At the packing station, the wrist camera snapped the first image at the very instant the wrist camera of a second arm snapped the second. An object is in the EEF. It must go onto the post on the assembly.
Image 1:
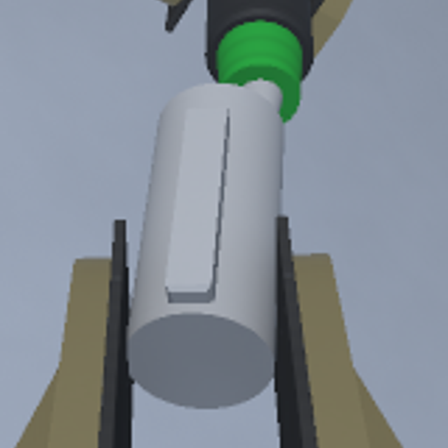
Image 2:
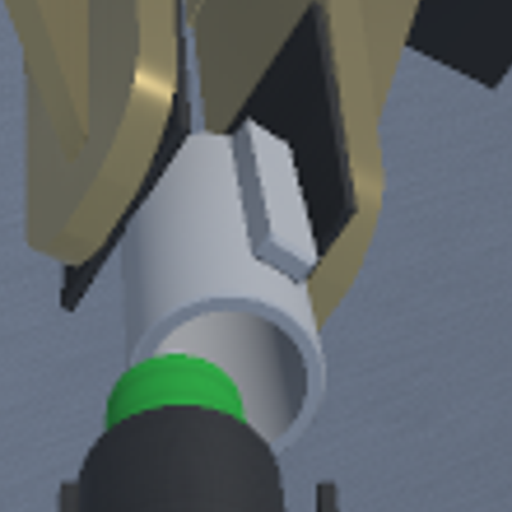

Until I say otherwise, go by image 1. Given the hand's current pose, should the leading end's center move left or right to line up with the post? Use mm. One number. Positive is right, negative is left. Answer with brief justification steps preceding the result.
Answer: Leading end at (220, 130), post at (260, 127)
Gap along the axis ≈ 0.9 mm
Pushed straight on, it lands at (220, 125)
Its miss has a component of 39.7 px left
Scale that way ≈ 8.7 px/mm
Offset = 39.7 / 8.7 = 4.6 mm
Answer: 4.6
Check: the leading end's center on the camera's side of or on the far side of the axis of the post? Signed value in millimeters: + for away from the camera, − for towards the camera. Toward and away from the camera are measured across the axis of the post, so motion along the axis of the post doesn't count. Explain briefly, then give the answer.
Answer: Image 1: leading end at (220, 130), post at (260, 127)
Image 2: leading end at (227, 384), post at (171, 367)
Let g be the gap along the axis, d the offset away from image 1's camera, and s the offset to the right in image 1
s ≈ -4.6 mm
In image 1 it looks 0.2 mm out along the axis: 0.58 g + 0.81 d + 0.02 s = 0.2
In image 2 it looks -1.5 mm out along the axis: 0.52 g - 0.72 d + 0.46 s = -1.5
Solving: g = 0.8 mm, d = -0.2 mm
Answer: -0.2
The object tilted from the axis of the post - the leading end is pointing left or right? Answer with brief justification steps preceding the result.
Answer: Leading end at (220, 130)
30 mm back along its center line: (202, 329)
If it were straight, that would be at (216, 309)
The difference has a component of 14.7 px left
At about 10.24 px/mm, that's 14.7 / 10.24 = 1.4 mm
Its rear end leans asin(1.4 / 30) = 3° that way, so its leading end points right
Answer: Right
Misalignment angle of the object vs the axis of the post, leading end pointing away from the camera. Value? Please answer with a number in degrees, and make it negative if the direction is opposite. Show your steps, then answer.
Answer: Leading end at (220, 130)
30 mm back along its center line: (202, 329)
If it were straight, that would be at (216, 309)
The difference has a component of 21.2 px away from the camera
At about 7.41 px/mm, that's 21.2 / 7.41 = 2.9 mm
Its rear end leans asin(2.9 / 30) = 6° that way, so its leading end points towards the camera
Answer: -6
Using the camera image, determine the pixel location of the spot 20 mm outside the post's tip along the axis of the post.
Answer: (262, 239)
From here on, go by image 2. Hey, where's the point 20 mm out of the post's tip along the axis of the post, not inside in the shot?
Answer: (162, 236)
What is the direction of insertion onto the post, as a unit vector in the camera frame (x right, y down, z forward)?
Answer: [0.04, 0.52, -0.85]
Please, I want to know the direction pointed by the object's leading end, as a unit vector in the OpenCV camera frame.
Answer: [0.04, 0.43, -0.90]
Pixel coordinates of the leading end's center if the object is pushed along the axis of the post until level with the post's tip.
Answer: (227, 390)
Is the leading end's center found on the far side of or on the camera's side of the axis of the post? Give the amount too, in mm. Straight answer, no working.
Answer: 2.4 mm to the far side
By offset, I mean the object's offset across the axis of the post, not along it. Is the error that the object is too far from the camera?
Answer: Yes
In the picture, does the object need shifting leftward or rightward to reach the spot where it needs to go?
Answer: It needs shifting leftward.
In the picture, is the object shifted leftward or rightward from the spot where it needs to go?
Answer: It's shifted rightward.
